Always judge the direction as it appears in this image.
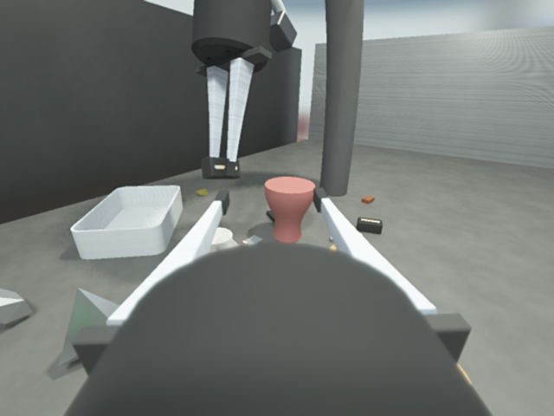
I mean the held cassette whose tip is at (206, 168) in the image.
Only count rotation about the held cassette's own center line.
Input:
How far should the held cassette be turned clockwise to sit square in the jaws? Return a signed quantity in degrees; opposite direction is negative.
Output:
13
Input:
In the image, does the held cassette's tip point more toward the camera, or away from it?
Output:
Toward
